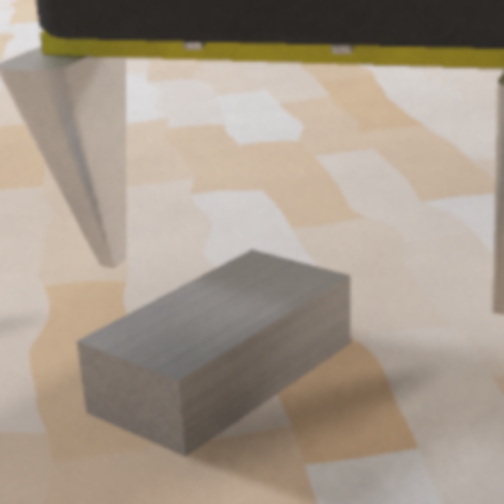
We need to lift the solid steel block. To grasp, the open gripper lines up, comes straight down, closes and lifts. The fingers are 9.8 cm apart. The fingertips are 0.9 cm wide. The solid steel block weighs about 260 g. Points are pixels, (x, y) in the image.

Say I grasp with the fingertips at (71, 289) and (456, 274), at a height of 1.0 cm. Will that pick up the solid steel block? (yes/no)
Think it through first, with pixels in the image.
Way in: clear.
The fingers overlap it by 0.8 cm from their tips.
They meet a corner or a slope.
That's too steep for friction to hold.
Answer: no
